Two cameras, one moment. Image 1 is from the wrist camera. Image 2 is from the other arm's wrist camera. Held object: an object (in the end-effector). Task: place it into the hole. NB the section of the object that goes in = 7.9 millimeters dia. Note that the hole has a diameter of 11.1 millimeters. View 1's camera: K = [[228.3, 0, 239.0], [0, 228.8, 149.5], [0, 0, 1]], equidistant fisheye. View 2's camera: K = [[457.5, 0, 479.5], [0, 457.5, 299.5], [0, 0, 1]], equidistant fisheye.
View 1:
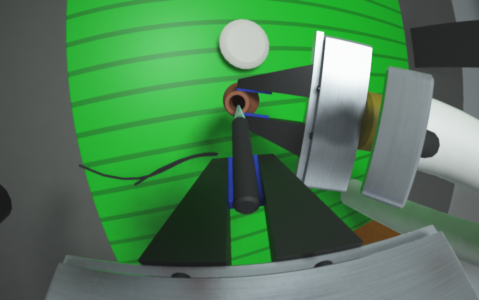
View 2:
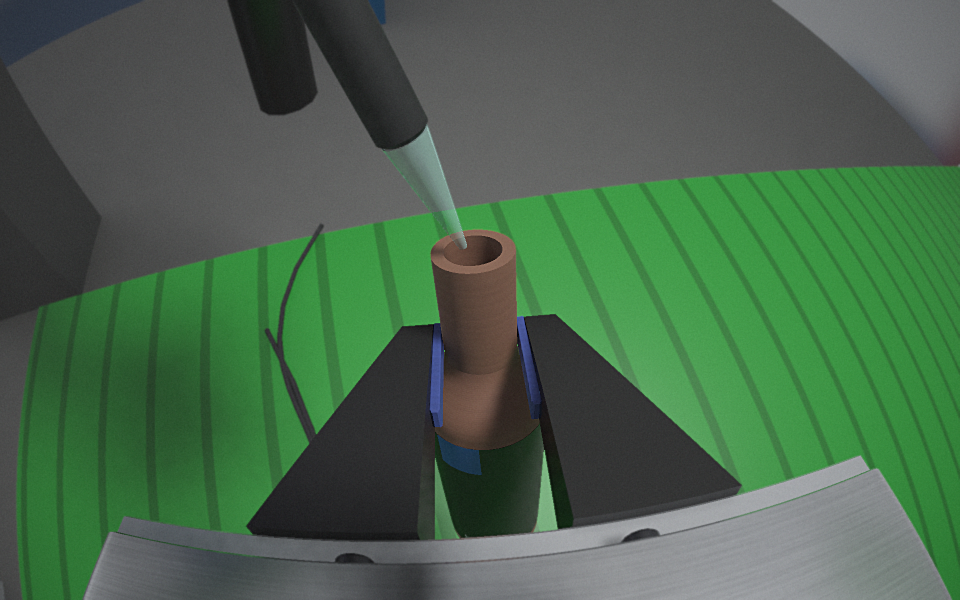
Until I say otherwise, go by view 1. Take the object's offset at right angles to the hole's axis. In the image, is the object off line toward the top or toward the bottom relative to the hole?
Toward the bottom
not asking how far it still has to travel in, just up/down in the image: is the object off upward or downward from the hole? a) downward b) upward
a
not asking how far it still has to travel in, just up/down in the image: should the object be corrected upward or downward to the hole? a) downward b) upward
b
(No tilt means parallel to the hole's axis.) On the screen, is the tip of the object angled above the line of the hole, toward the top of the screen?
Yes
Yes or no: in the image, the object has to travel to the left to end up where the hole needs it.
Yes
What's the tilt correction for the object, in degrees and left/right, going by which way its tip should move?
6° right
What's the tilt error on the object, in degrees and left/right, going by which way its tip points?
6° left
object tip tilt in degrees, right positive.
-6
